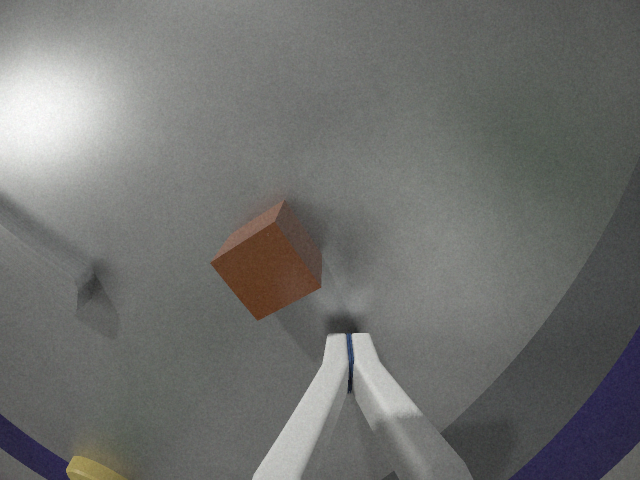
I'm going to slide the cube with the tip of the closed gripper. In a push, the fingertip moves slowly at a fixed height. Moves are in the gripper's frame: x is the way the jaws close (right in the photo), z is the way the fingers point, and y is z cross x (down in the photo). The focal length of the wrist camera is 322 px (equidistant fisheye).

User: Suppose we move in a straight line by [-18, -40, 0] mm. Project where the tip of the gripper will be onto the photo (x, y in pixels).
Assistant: [301, 265]

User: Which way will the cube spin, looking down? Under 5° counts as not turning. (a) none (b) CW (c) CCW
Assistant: c
